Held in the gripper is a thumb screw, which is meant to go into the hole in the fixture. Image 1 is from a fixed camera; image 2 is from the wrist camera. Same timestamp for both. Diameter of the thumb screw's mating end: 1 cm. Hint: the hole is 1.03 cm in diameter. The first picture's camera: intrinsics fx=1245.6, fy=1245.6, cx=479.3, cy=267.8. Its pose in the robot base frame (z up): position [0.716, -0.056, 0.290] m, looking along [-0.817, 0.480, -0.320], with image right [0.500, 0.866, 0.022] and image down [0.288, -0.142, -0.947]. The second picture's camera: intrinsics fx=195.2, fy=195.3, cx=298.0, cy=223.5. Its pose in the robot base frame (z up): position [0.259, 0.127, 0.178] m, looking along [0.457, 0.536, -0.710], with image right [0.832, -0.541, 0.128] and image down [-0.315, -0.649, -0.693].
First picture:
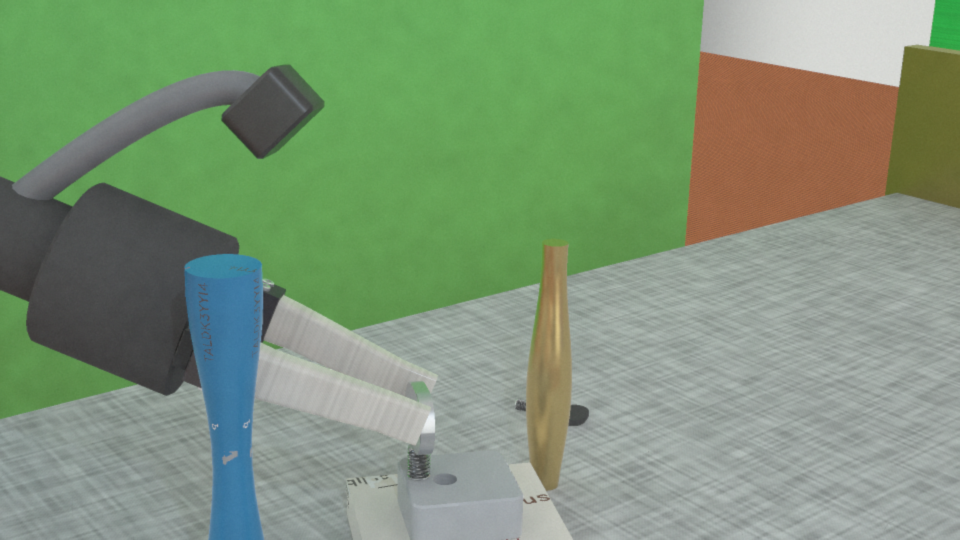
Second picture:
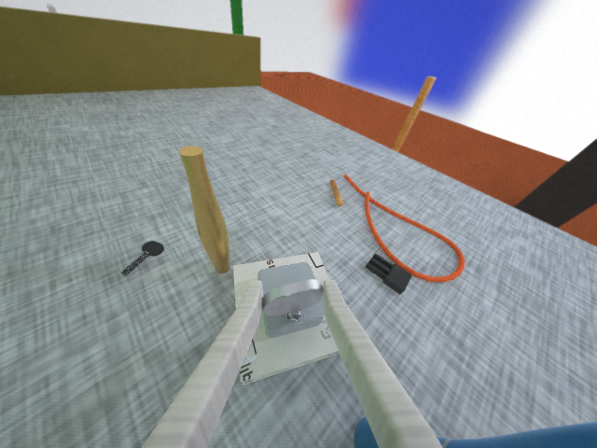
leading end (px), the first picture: [418, 476]
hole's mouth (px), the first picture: [444, 479]
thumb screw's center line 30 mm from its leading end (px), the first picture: [419, 408]
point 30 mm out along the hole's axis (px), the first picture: [445, 414]
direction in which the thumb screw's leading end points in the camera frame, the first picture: [-0.02, 0.98, 0.22]
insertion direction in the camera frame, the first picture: [-0.02, 0.95, 0.32]
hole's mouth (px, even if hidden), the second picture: [294, 298]
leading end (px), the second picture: [293, 314]
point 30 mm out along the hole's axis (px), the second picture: [299, 278]
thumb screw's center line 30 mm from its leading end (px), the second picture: [293, 295]
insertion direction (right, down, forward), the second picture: [-0.13, 0.69, 0.71]
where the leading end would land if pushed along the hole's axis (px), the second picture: [293, 314]
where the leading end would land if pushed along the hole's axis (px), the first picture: [418, 477]

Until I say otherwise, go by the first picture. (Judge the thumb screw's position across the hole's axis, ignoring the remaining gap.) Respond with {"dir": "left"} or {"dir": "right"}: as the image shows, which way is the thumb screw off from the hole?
{"dir": "left"}

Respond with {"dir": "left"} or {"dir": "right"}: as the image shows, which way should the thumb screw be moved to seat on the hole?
{"dir": "right"}

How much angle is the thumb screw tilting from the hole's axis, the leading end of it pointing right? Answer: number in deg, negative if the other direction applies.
0

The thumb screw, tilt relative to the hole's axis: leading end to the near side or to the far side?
near side

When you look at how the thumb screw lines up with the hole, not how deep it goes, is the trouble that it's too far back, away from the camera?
Yes

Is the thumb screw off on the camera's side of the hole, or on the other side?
the other side
